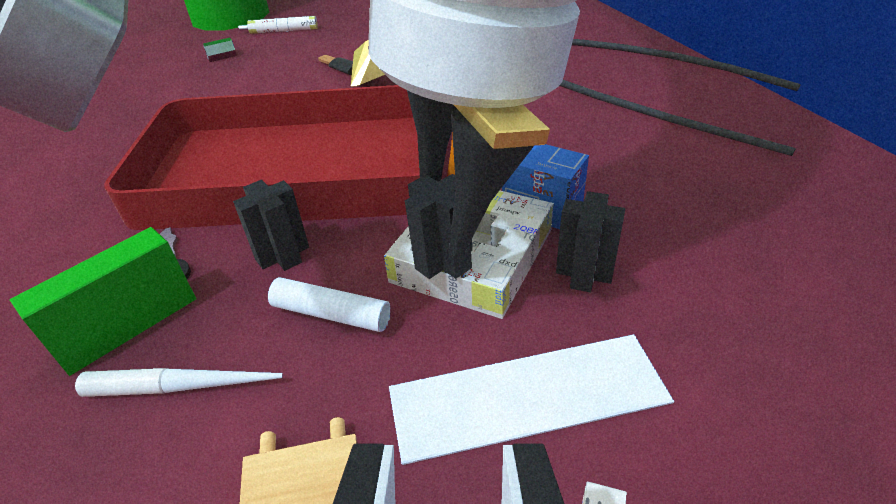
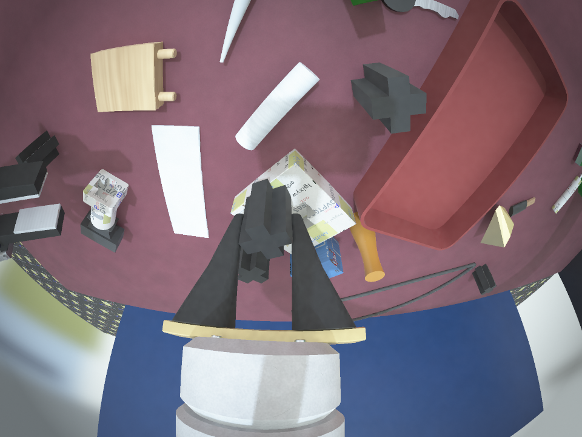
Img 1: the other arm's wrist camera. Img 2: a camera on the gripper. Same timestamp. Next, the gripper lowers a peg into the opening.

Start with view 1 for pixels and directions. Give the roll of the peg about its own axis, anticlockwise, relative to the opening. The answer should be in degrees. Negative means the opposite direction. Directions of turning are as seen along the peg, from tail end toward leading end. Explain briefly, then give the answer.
Across its leading end, its midline runs from (422, 274) to (465, 246)
Matched to the opening, that would run from (430, 278) to (456, 242)
So it's rolled about 22° clockwise
Answer: -22
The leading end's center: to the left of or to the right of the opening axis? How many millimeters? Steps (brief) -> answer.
Leading end at (444, 259), opening at (472, 228)
Gap along the axis ≈ 1.2 mm
Pushed straight in, it lands at (444, 261)
Its miss has a component of 30.0 px to the left
Scale that way ≈ 2.14 px/mm
Offset = 30.0 / 2.14 = 14.0 mm
Answer: 14.0 mm left
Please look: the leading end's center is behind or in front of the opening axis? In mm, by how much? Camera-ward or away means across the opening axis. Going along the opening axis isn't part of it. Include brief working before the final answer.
View 1: leading end at (444, 259), opening at (472, 228)
View 2: leading end at (268, 196), opening at (293, 219)
Let g be the gap along the axis, d the offset away from view 1's camera, and s the offset to the right in view 1
s ≈ -14.0 mm
In view 1 it looks -13.4 mm out along the axis: 0.77 g + 0.64 d + 0.02 s = -13.4
In view 2 it looks -15.4 mm across the axis (right is positive): 0.93 d - 0.37 s = -15.4
Solving: g = 1.4 mm, d = -22.1 mm
Answer: 22.1 mm in front
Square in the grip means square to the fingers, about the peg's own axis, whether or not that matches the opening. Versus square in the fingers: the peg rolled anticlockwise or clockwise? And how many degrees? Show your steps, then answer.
Across its leading end, its midline runs from (422, 274) to (465, 246)
Square in the fingers, that would run from (417, 268) to (470, 251)
So it's rolled about 20° anticlockwise
Answer: 20 degrees anticlockwise
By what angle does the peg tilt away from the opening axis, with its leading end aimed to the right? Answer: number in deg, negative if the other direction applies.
1
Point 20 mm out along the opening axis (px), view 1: (471, 195)
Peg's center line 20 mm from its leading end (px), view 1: (440, 224)
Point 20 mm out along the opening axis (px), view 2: (293, 241)
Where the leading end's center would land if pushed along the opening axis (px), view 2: (268, 195)
